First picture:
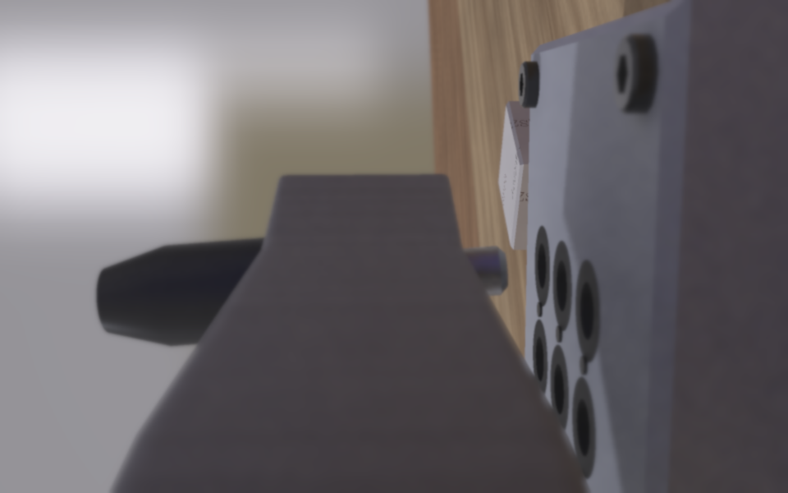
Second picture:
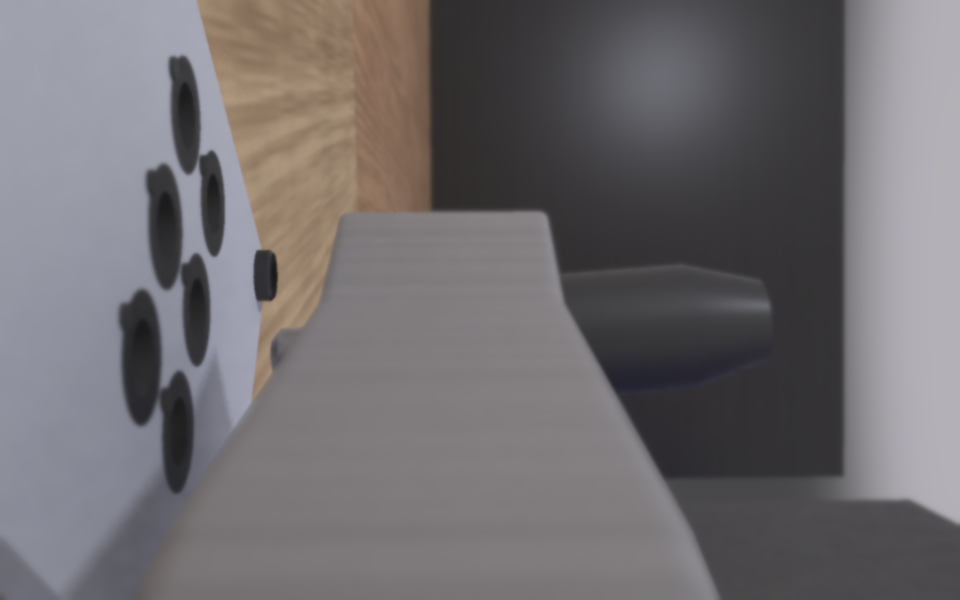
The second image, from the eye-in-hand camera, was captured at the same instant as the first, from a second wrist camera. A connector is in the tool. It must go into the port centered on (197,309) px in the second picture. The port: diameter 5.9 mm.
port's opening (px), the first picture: (562, 285)
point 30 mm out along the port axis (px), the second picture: (522, 307)
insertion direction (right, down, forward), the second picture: [-1.00, 0.01, -0.02]
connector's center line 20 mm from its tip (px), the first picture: (327, 283)

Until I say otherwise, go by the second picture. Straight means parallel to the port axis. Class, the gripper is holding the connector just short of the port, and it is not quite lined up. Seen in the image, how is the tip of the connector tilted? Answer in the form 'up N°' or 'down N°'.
down 4°

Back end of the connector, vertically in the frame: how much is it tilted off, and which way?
4°, up
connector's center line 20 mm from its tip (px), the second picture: (491, 341)
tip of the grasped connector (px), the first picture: (505, 269)
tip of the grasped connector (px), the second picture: (275, 358)
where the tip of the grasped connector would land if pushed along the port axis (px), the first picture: (569, 269)

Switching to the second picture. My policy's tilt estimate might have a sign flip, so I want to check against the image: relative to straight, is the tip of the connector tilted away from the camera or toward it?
The tip is tilted away from the camera.
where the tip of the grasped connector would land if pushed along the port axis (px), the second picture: (197, 359)

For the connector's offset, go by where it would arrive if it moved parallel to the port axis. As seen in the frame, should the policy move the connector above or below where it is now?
Above
